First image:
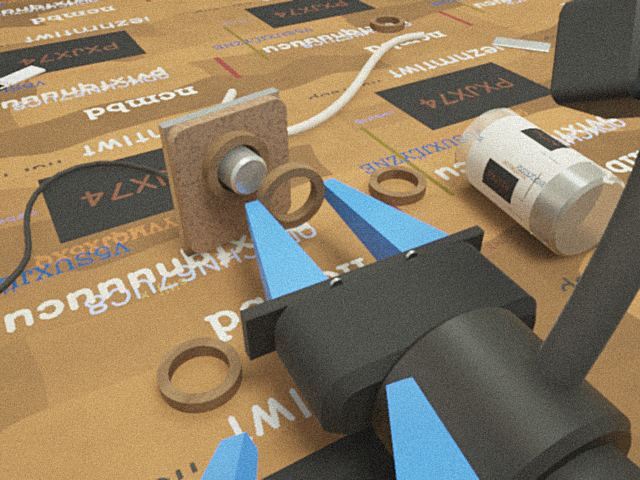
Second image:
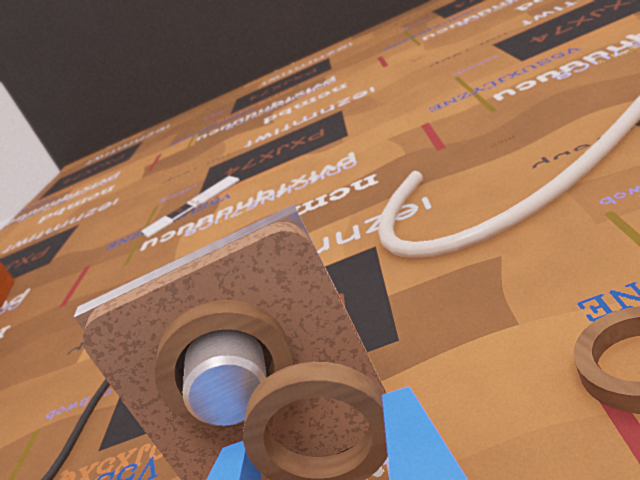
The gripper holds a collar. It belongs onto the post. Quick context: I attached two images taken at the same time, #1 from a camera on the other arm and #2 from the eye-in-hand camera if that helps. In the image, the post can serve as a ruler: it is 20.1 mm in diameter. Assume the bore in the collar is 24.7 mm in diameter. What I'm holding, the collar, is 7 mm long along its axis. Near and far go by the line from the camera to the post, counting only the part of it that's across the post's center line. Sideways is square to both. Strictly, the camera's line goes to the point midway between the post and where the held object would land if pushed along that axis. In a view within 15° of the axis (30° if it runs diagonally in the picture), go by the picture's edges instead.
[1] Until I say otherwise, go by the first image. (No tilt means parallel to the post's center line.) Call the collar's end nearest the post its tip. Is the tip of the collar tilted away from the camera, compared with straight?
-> Yes

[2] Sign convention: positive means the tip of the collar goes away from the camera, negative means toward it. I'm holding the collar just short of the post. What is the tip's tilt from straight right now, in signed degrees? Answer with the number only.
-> 6

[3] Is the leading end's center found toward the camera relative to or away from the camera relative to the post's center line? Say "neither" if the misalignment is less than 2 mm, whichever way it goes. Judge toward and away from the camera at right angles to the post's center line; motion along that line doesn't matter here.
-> Away

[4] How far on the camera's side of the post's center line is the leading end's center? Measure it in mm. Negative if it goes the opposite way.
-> -21.2

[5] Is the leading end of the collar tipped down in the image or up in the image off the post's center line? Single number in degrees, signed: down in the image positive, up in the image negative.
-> -8
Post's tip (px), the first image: [250, 176]
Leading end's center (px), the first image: [288, 192]
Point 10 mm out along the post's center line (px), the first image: [262, 185]
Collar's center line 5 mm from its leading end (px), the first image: [292, 197]
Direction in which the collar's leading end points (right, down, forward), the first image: [-0.47, -0.54, 0.70]
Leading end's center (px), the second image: [317, 418]
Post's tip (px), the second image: [226, 395]
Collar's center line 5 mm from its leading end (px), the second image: [317, 434]
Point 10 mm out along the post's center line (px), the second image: [227, 423]
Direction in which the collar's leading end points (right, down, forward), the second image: [0.00, -0.45, 0.89]
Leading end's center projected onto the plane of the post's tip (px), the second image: [314, 404]
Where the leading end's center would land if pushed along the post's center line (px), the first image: [282, 188]
